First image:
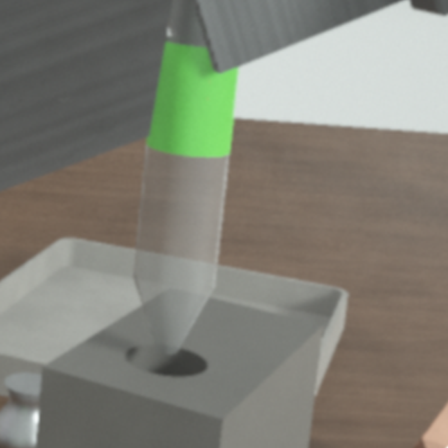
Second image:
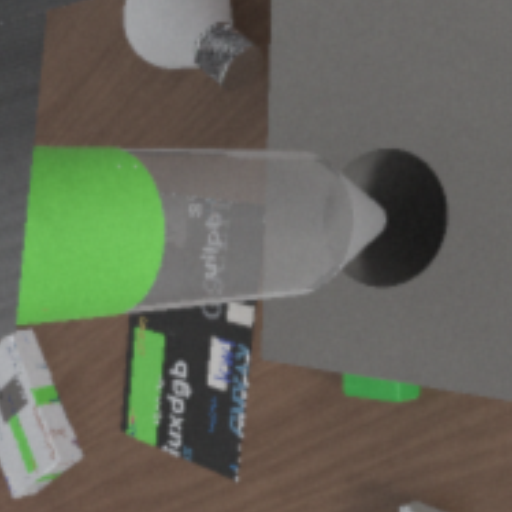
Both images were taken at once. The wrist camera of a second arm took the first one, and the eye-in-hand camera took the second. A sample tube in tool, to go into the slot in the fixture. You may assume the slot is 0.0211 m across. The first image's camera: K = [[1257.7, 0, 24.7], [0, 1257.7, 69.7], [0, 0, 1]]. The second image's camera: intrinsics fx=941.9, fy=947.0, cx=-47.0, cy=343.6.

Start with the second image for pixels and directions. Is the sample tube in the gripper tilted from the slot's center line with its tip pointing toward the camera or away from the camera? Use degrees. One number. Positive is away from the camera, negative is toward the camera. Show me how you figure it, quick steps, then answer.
Tip at [370, 219]
50 mm back along its center line: [120, 231]
If it were straight, that would be at [120, 231]
The difference has a component of 0.0 px away from the camera
At about 5.4 px/mm, that's 0.0 / 5.4 = 0.0 mm
Its back end leans asin(0.0 / 50) = 0° that way
Final answer: 0
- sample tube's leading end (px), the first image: [166, 350]
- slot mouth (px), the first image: [166, 360]
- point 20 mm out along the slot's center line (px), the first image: [174, 284]
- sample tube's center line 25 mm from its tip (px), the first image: [176, 254]
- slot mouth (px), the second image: [381, 218]
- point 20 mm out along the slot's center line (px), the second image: [294, 222]
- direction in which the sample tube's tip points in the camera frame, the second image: [0.85, -0.10, 0.51]
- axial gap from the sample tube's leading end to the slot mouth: 2.6 mm
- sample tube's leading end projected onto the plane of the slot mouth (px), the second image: [380, 219]
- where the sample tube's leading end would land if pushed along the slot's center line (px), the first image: [165, 360]
